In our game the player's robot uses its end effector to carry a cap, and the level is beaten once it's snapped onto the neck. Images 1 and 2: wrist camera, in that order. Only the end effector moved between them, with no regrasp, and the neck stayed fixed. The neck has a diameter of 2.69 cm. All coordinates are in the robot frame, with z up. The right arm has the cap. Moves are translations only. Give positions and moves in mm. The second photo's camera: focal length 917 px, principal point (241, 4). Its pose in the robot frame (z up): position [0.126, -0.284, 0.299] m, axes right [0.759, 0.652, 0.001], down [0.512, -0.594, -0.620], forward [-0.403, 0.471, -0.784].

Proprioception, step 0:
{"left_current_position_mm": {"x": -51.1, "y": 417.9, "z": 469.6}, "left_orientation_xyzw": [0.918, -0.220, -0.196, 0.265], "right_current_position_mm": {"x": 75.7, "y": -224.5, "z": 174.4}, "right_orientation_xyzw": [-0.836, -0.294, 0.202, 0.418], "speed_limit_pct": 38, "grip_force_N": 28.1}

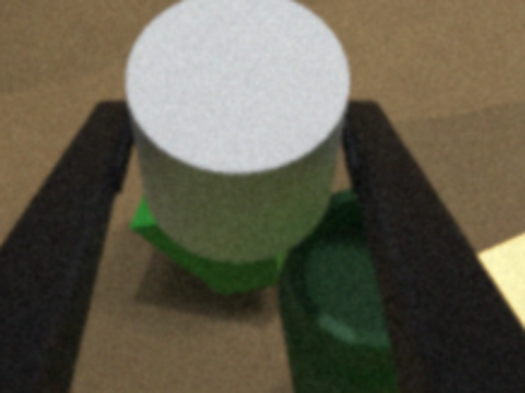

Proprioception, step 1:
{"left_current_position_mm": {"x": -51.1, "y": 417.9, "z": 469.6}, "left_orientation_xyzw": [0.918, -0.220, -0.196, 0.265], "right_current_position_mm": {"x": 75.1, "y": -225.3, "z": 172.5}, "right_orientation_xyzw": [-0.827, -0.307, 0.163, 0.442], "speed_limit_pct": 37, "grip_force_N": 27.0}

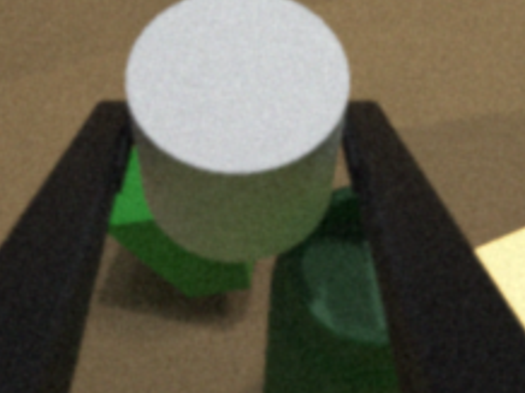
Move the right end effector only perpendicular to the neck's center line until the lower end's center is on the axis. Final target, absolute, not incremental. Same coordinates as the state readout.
{"x": 100.6, "y": -222.5, "z": 172.5}
